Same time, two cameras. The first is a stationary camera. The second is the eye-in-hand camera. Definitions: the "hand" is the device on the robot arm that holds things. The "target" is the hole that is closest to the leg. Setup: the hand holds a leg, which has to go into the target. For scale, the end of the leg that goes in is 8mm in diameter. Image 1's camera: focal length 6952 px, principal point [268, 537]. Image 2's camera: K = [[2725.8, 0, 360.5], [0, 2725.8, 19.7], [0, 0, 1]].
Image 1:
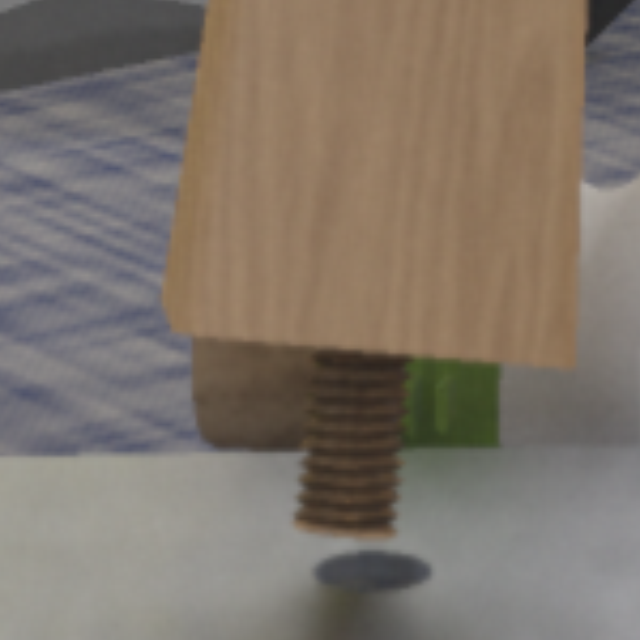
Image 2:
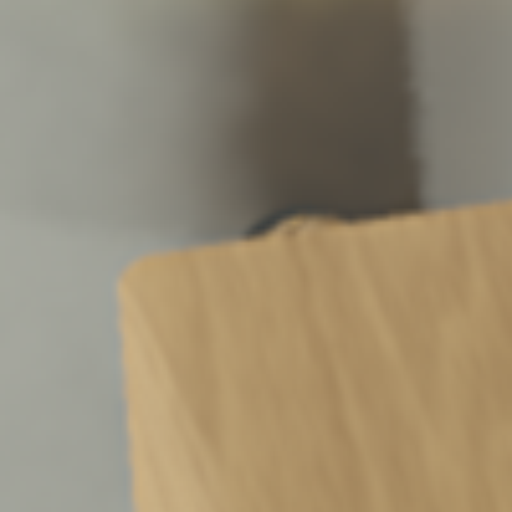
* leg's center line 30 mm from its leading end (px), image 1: [383, 122]
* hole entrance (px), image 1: [372, 571]
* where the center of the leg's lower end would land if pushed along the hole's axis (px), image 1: [344, 569]
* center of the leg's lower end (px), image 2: [307, 259]
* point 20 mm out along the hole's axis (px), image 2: [294, 437]
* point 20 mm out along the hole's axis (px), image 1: [372, 311]
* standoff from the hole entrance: 2.9 mm
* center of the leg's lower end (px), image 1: [344, 531]
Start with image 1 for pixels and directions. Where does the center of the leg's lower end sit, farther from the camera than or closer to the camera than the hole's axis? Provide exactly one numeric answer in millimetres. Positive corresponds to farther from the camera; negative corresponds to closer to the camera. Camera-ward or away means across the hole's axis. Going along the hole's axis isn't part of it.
0.4
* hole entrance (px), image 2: [301, 261]
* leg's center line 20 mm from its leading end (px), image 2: [375, 460]
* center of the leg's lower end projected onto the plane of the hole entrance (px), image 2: [308, 236]
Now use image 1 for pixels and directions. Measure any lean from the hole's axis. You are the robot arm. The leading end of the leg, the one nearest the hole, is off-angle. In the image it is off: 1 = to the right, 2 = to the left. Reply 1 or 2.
2
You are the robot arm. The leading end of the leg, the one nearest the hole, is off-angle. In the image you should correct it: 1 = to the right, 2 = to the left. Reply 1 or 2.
1
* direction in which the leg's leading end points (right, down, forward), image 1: [-0.09, 0.99, 0.12]
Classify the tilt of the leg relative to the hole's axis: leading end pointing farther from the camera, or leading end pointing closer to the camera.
closer
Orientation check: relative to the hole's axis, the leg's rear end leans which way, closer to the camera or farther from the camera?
farther
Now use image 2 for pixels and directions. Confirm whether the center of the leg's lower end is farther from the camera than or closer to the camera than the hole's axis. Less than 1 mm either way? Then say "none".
closer
